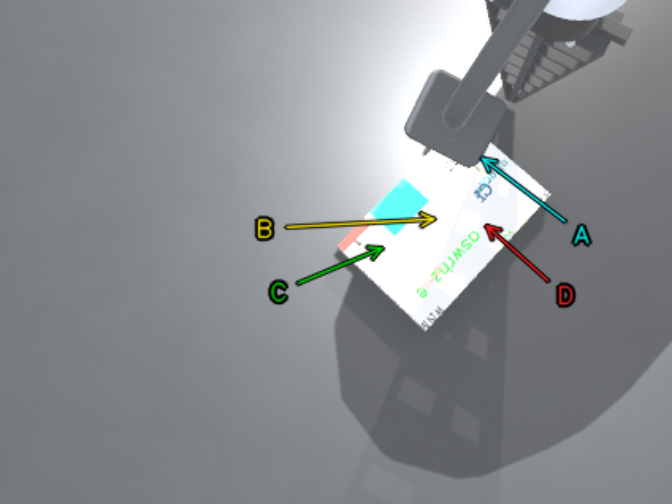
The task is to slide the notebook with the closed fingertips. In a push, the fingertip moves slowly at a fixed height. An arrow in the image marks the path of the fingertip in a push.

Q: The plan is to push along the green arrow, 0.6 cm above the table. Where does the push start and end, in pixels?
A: From [297, 283] to [381, 248]

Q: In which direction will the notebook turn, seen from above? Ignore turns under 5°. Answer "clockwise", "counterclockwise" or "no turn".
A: no turn
